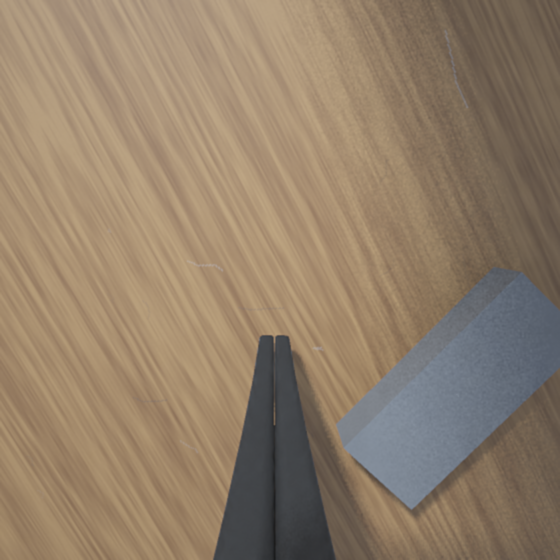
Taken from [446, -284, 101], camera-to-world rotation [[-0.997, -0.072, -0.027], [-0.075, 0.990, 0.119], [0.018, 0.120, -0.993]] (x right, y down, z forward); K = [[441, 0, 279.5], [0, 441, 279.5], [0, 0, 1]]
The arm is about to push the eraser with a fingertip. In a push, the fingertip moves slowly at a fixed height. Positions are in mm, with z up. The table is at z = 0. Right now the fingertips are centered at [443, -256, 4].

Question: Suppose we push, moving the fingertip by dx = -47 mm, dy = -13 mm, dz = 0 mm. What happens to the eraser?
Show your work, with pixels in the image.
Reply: The push goes from [274, 349] to [485, 306].
In the image, it goes mostly right.
The center of mass is at [453, 385].
The push's line passes above the center of mass.
Pushing right, above the center of mass, turns it clockwise.
Answer: It slides, and turns clockwise by about 20° (seen from above).

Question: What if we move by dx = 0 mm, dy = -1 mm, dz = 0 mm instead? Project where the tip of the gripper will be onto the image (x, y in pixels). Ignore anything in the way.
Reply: [274, 347]
